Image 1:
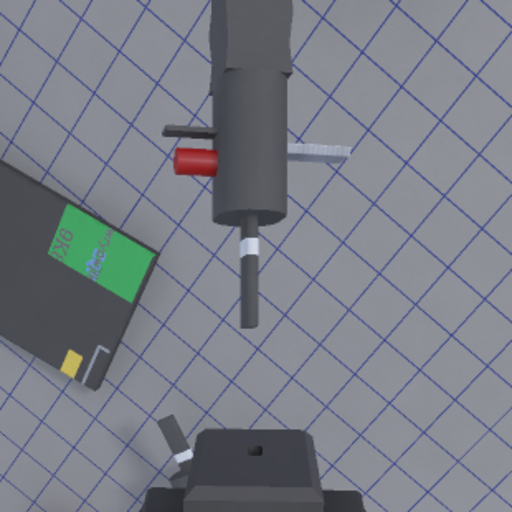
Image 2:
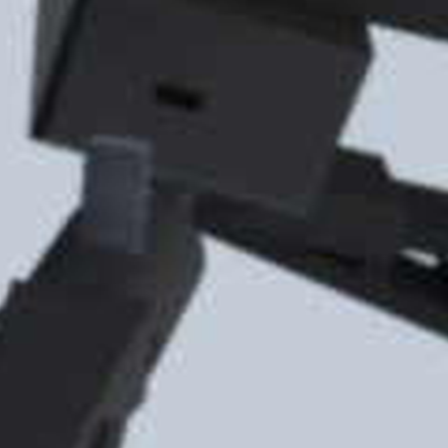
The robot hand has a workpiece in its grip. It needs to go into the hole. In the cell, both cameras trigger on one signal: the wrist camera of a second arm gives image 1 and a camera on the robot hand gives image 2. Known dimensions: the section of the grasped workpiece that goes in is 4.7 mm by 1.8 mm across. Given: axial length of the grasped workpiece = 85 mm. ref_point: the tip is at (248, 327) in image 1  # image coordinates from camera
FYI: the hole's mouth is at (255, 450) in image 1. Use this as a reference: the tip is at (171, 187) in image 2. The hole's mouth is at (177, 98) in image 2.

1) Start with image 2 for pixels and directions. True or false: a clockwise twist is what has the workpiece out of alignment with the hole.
False

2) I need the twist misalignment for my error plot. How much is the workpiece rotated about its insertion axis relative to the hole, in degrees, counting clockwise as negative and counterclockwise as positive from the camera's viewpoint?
14°

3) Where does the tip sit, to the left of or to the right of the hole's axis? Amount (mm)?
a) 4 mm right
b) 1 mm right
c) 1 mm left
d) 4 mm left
c

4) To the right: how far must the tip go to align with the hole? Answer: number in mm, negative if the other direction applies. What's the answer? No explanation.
1

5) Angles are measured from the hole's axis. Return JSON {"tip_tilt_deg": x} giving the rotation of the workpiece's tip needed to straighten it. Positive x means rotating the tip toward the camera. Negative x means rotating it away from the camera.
{"tip_tilt_deg": 5}

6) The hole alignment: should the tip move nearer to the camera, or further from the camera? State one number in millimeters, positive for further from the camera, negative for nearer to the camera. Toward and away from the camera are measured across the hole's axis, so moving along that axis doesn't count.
-1

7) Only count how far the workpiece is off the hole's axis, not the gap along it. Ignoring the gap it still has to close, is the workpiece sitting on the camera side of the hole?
No

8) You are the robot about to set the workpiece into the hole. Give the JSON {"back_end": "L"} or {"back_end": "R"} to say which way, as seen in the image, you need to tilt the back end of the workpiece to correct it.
{"back_end": "R"}

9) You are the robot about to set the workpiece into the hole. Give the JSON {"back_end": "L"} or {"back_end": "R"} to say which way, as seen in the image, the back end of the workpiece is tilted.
{"back_end": "L"}
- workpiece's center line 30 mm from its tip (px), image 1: (249, 95)
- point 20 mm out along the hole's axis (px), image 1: (257, 306)
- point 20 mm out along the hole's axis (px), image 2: (183, 193)
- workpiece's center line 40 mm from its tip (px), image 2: (49, 390)
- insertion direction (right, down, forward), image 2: [0.08, -0.57, 0.81]
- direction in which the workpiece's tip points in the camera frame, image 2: [0.33, -0.50, 0.80]
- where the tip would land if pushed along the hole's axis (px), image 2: (167, 106)
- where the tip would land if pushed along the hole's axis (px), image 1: (247, 449)

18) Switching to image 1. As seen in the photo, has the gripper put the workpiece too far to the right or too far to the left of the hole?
It has put it too far to the left.

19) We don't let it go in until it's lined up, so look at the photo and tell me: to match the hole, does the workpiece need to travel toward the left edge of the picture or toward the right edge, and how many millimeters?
Toward the right edge, 1 mm
